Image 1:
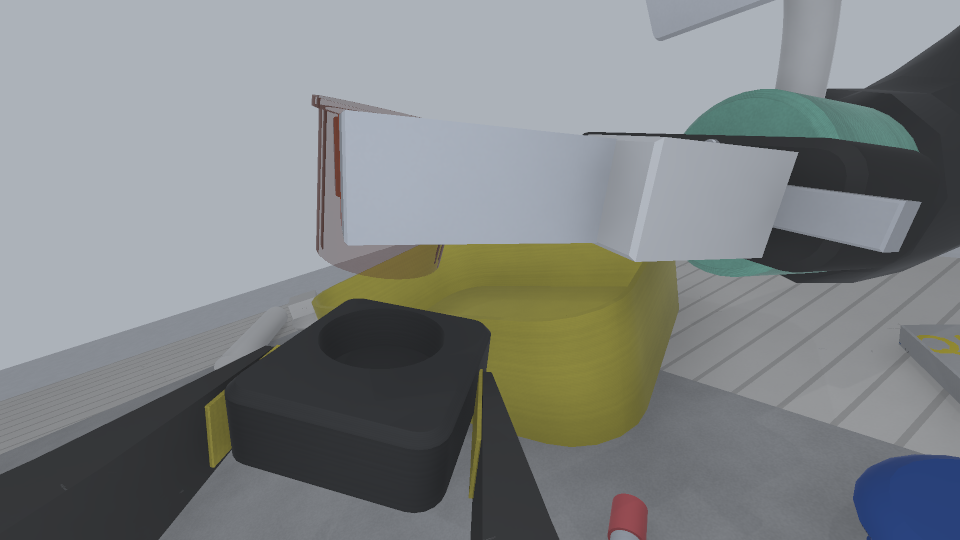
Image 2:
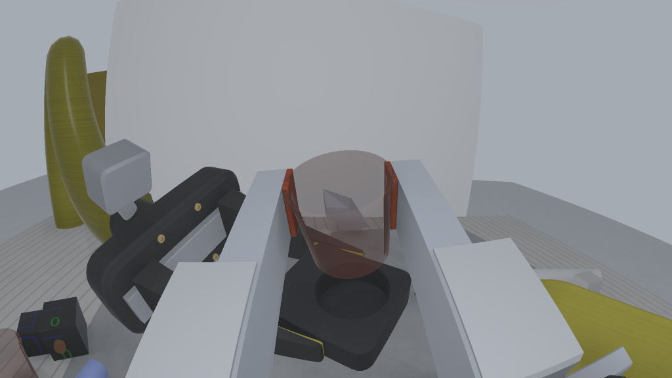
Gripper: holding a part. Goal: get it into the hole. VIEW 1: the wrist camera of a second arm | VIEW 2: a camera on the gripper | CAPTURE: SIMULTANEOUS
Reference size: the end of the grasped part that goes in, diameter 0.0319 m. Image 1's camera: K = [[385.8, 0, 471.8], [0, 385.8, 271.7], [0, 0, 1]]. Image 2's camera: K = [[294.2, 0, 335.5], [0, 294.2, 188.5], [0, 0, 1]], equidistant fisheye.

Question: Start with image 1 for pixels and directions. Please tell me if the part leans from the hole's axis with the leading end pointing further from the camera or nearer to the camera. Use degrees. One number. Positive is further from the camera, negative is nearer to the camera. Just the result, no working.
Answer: 4
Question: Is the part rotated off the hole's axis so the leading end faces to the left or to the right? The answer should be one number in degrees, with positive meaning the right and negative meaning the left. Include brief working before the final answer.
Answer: Leading end at [380, 253]
30 mm back along its center line: [397, 137]
If it were straight, that would be at [382, 134]
The difference has a component of 14.6 px to the right
At about 4.28 px/mm, that's 14.6 / 4.28 = 3.4 mm
Its tail end leans asin(3.4 / 30) = 7° that way, so its leading end points to the left
Final answer: -7
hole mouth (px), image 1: [383, 334]
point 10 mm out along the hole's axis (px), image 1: [384, 302]
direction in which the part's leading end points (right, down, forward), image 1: [-0.22, 0.90, 0.36]
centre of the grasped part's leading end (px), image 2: [350, 247]
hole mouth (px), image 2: [352, 288]
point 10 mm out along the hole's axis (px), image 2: [351, 274]
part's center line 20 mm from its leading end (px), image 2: [343, 211]
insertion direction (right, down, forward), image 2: [0.07, 0.86, 0.50]
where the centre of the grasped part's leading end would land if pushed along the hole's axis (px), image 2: [352, 286]
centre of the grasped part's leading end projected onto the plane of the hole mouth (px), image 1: [378, 334]
